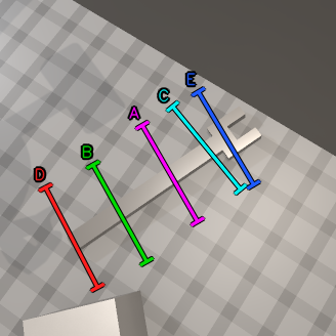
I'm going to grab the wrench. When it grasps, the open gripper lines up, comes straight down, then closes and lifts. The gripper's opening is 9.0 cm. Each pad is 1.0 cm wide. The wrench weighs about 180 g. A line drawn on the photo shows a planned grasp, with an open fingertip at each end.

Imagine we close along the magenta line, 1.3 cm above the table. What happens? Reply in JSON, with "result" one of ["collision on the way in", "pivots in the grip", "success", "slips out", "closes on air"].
{"result": "closes on air"}
